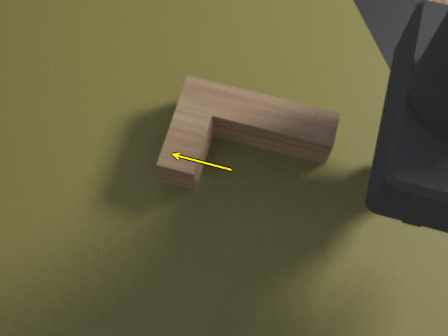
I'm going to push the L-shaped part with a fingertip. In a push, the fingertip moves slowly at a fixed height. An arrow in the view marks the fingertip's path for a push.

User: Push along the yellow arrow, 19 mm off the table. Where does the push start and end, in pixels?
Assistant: From (230, 169) to (173, 154)

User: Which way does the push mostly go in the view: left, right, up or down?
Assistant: left

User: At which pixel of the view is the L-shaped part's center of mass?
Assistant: (237, 128)

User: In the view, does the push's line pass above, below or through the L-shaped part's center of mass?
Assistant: Below it

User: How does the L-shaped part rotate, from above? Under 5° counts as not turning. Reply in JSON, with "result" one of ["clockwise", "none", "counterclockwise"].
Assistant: {"result": "clockwise"}
